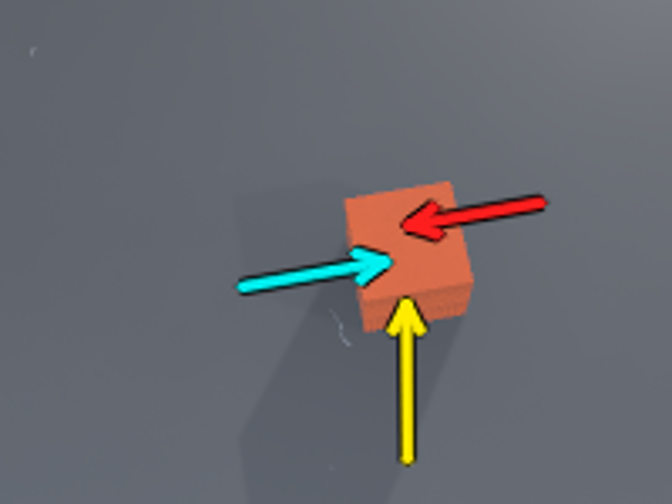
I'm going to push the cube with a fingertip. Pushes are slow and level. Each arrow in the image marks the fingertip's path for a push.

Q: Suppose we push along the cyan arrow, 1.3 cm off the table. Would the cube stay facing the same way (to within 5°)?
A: Yes
